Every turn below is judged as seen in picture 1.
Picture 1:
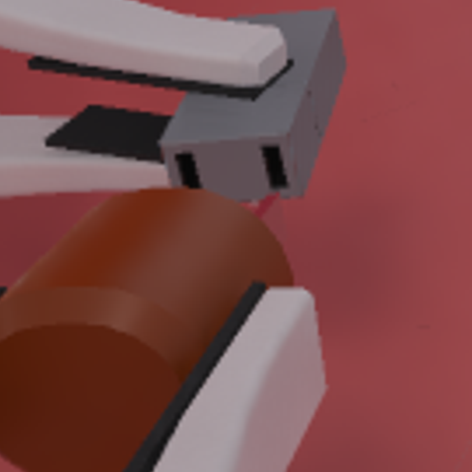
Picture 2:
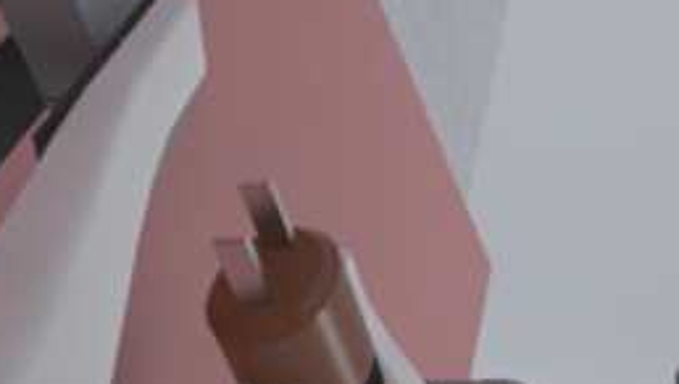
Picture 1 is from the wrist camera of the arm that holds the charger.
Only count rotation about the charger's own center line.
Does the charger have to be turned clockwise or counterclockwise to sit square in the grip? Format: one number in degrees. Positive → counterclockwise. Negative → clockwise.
-2.6
